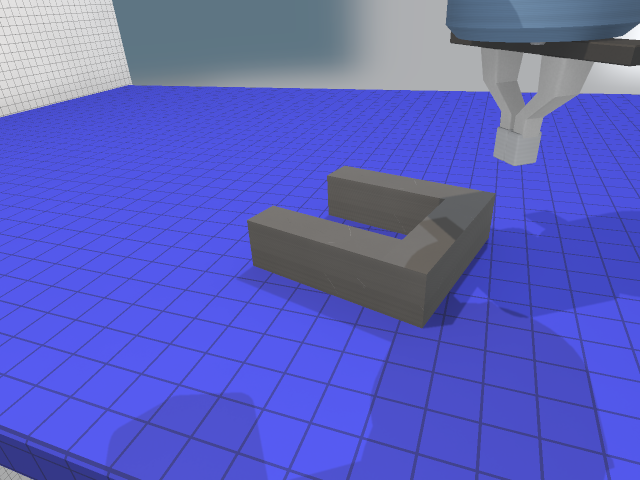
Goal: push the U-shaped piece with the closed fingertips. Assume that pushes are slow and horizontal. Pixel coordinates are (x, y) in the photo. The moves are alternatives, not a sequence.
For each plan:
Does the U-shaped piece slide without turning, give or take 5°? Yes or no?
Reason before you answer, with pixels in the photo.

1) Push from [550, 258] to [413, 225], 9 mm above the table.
Center of mass: [388, 232]
Looking along the push, its line passes 27 mm right of the center of mass.
Pushing on the right turns it counterclockwise.
Answer: No

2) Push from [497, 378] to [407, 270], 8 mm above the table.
Center of mass: [388, 232]
Looking along the push, its line passes 1 mm left of the center of mass.
The fingertip meets that side 40° from head-on, so it slides along it, and the force ends up left of the center of mass.
That turns it clockwise.
Answer: No

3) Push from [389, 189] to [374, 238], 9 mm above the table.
Center of mass: [388, 232]
Looking along the push, its line passes 8 mm right of the center of mass.
Pushing on the right turns it counterclockwise.
Answer: No

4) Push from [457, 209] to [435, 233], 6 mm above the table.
Center of mass: [388, 232]
Looking along the push, its line passes 17 mm left of the center of mass.
Pushing on the left turns it clockwise.
Answer: No

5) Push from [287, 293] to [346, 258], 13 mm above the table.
Center of mass: [388, 232]
Looking along the push, its line passes 1 mm left of the center of mass.
That leaves almost no lever to turn it.
Answer: Yes

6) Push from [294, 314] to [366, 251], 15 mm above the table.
Center of mass: [388, 232]
The line of the push goes through the center of mass.
That leaves almost no lever to turn it.
Answer: Yes
